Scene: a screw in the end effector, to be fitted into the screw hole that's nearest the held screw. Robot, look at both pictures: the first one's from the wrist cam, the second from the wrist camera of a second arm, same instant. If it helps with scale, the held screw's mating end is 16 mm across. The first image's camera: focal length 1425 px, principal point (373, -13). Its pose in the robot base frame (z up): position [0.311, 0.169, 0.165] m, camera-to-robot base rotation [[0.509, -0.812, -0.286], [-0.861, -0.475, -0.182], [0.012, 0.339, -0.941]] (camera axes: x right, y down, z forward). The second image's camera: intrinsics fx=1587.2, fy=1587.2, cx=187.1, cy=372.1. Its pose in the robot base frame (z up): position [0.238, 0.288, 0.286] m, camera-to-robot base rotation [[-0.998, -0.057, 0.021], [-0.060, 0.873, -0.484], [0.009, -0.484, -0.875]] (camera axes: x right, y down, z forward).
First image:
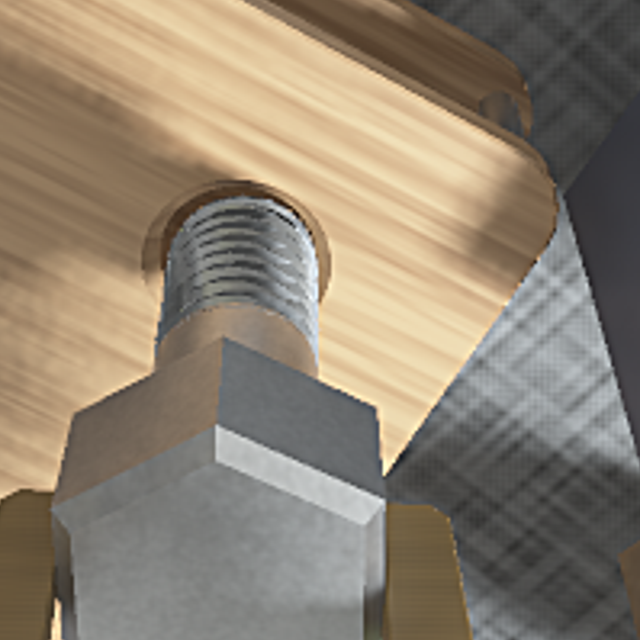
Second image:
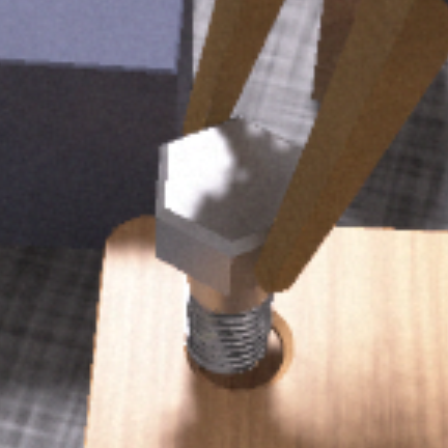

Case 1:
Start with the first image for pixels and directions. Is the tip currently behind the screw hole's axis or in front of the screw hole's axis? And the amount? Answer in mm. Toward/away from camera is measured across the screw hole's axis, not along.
2 mm in front
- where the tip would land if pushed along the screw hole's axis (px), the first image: (245, 247)
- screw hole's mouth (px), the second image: (239, 345)
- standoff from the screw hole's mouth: 2 mm
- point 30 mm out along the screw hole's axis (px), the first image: (210, 439)
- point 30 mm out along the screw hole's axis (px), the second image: (245, 257)
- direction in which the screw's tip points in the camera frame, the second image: [-0.01, 0.52, 0.85]

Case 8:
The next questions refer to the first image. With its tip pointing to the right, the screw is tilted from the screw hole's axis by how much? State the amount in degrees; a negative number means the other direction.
-2

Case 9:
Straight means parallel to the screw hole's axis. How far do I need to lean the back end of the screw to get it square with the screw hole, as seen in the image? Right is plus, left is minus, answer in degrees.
-2°
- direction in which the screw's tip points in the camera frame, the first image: [-0.05, -0.35, 0.93]
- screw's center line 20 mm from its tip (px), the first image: (235, 370)
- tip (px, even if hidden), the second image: (227, 340)
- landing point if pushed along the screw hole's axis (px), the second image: (226, 346)
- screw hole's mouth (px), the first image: (236, 264)
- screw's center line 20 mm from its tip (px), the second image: (230, 279)
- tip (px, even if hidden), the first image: (243, 257)

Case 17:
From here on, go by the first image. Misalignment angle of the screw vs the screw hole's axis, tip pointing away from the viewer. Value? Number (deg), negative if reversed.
-1

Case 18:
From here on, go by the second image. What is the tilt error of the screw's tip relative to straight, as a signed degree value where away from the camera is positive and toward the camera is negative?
-2°

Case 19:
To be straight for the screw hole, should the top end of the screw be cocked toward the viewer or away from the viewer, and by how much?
Toward the viewer, 2°
